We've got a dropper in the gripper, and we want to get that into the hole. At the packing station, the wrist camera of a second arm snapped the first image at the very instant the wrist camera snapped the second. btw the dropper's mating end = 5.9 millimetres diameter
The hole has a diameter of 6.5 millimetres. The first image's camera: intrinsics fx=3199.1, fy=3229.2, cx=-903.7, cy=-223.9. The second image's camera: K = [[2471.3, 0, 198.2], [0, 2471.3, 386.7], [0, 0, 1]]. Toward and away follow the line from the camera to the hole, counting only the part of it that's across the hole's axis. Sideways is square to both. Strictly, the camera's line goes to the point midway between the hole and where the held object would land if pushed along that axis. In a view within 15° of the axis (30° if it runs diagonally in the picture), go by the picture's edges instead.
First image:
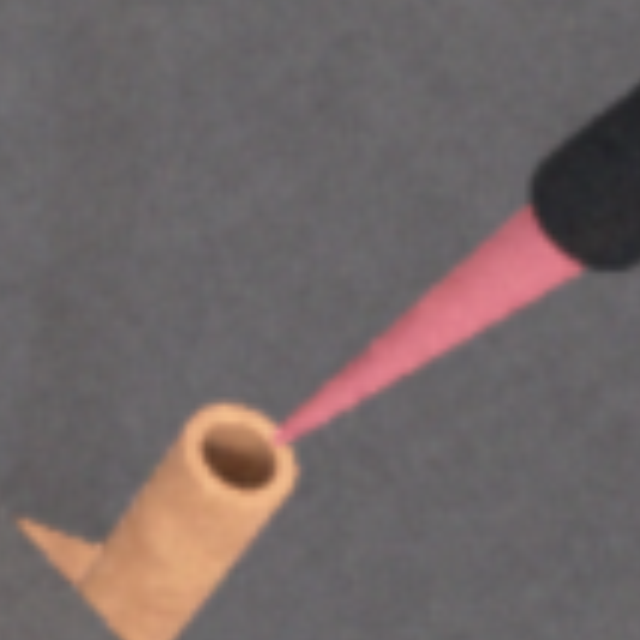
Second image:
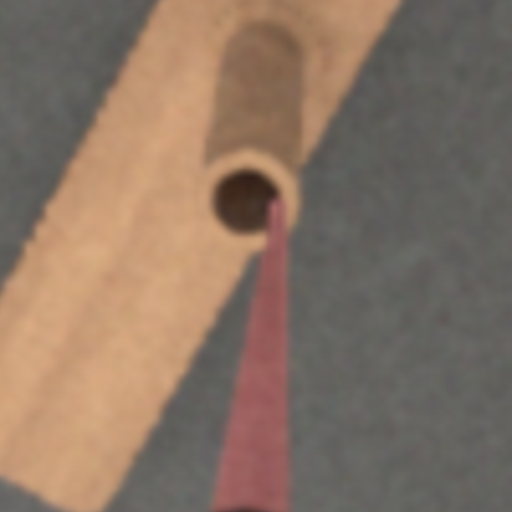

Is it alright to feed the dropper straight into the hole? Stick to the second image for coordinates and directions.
No. Swing the dropper's back end 10.8° to the near side, pivoting on its tip. Shift the dropper 3.0 mm left and 0.7 mm to the far side. Then slide it straight in.
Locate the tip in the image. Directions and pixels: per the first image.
(277, 439)
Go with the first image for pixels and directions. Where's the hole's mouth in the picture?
(239, 456)
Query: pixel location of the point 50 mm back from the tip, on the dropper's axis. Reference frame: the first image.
(558, 234)
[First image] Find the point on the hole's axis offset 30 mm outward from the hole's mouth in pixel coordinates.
(373, 275)
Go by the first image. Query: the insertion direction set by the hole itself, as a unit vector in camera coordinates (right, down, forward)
[-0.07, 0.62, 0.78]
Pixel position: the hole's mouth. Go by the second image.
(246, 202)
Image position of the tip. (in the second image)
(279, 202)
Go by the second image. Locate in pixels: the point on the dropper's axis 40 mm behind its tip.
(257, 444)
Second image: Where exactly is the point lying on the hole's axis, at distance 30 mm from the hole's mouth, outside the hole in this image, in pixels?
(233, 309)
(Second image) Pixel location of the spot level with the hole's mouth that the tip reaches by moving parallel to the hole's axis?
(280, 197)
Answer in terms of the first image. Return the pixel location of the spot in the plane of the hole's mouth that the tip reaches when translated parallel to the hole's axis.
(271, 448)
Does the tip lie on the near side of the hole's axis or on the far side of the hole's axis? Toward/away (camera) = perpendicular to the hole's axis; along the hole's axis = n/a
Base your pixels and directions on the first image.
far side
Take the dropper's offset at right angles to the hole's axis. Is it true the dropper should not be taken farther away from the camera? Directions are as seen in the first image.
Yes
